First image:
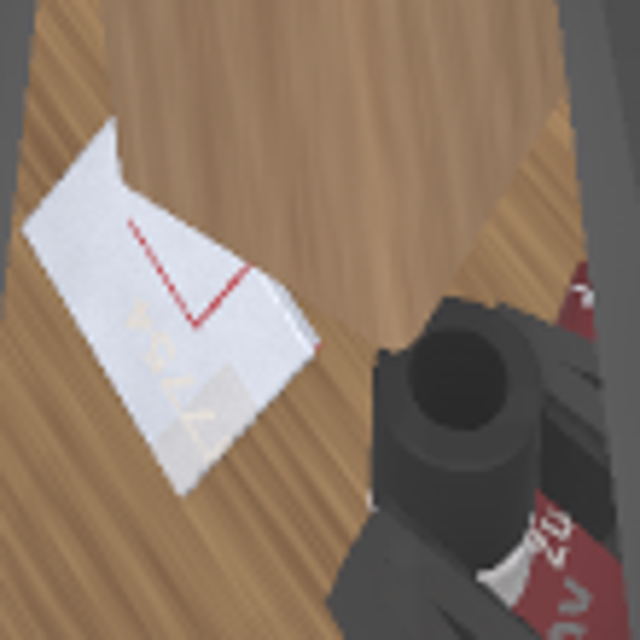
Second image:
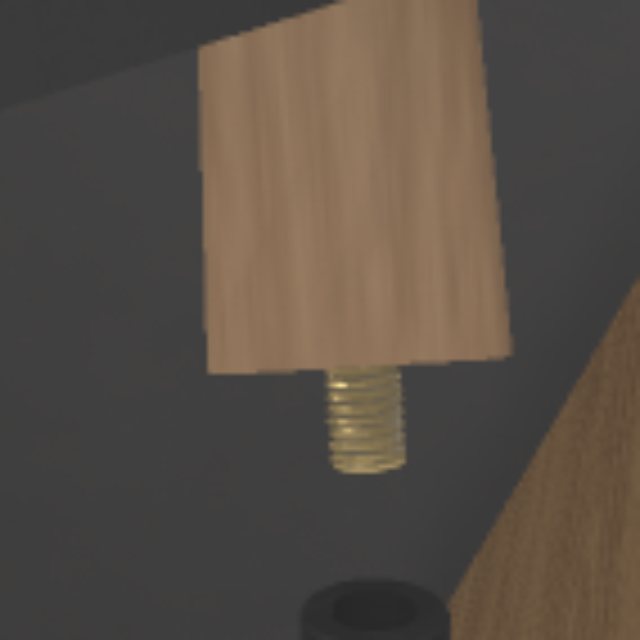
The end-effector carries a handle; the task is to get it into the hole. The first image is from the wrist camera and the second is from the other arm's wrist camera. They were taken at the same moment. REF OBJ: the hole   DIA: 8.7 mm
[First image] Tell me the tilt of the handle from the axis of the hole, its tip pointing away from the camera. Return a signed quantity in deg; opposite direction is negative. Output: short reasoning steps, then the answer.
If it were straight, the handle would be seen about 36° from end-on
It's seen about 36° from end-on
Its tail end leans 36 - 36 = 0°
So: 0
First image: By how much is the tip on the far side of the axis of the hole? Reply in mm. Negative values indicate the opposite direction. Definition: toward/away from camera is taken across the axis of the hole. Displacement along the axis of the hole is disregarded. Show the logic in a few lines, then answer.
The first image: tip at (359, 229), hole at (458, 378)
The second image: tip at (368, 462), hole at (374, 610)
Let g be the gap along the axis, d the offset away from the first image's camera, and s the offset to the right in the first image
s ≈ -9.0 mm
In the first image it looks 9.5 mm out along the axis: 0.55 g + 0.84 d + 0.03 s = 9.5
In the second image it looks 14.5 mm out along the axis: 0.9 g + 0.21 d - 0.38 s = 14.5
Solving: g = 11.3 mm, d = 4.2 mm
So: 4.2
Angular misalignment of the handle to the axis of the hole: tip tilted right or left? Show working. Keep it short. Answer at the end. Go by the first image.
Tip at (359, 229)
20 mm back along its center line: (339, 65)
If it were straight, that would be at (363, 63)
The difference has a component of 24.0 px left
At about 12.04 px/mm, that's 24.0 / 12.04 = 2.0 mm
Its tail end leans asin(2.0 / 20) = 6° that way, so its tip points right
So: Right
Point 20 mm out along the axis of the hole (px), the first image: (466, 218)
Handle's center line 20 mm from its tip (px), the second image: (356, 270)
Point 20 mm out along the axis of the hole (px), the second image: (374, 413)
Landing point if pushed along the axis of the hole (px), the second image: (369, 565)
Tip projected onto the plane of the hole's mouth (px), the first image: (357, 316)
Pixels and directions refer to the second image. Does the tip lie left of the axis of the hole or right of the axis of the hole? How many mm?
0.5 mm left
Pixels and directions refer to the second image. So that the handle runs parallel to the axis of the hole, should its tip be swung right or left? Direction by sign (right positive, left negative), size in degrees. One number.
-4
